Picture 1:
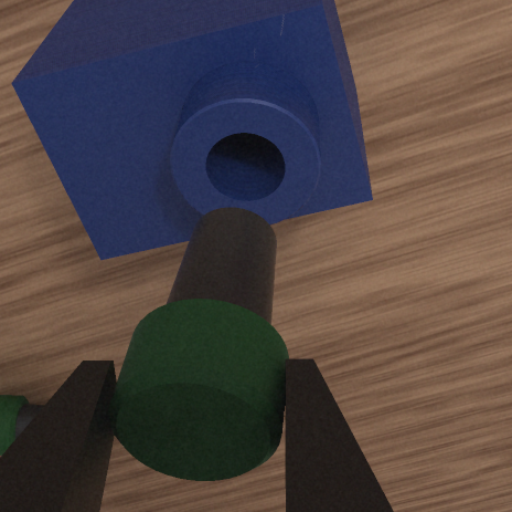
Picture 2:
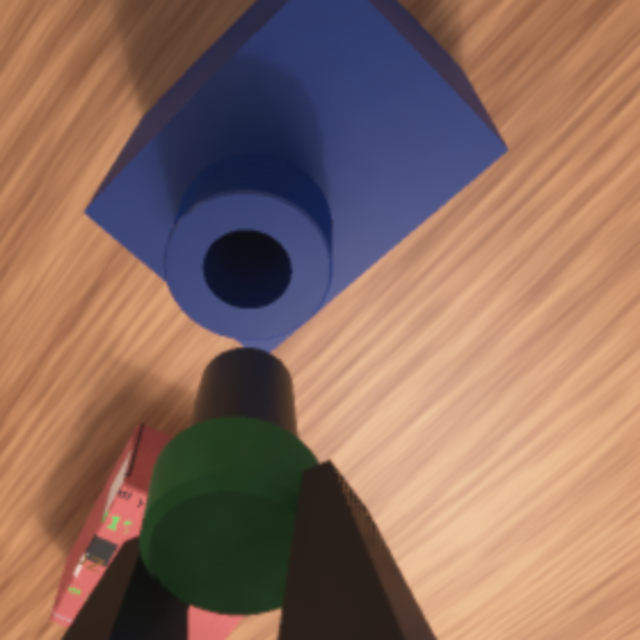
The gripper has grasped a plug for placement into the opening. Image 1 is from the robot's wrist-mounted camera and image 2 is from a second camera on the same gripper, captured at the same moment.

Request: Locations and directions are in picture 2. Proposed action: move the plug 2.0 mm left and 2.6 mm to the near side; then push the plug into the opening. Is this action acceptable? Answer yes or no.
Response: No. Tilt the plug's back end 5° to the far side, pivoting on its tip. Then make that move, and guide it straight in.
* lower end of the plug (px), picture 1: [234, 241]
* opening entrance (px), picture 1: [245, 167]
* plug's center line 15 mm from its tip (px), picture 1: [215, 330]
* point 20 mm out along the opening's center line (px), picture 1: [236, 247]
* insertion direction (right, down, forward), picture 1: [-0.02, -0.52, 0.85]
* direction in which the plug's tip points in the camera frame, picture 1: [0.05, -0.57, 0.82]
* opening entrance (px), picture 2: [247, 270]
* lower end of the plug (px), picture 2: [246, 388]
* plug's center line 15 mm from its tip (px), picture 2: [240, 466]
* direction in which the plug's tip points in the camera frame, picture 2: [-0.08, -0.42, 0.90]
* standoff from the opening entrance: 23.0 mm
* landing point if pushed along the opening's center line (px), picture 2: [259, 288]
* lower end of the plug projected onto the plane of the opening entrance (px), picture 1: [245, 149]
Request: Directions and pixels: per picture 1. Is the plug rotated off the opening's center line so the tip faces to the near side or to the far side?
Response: near side
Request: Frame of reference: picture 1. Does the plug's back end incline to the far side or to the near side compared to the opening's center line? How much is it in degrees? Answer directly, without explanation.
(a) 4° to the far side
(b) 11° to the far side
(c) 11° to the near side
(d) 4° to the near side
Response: a
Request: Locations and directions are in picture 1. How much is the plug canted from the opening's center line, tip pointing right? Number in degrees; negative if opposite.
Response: 3
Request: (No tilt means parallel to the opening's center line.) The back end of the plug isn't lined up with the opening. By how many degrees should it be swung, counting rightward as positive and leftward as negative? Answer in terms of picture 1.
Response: +3°
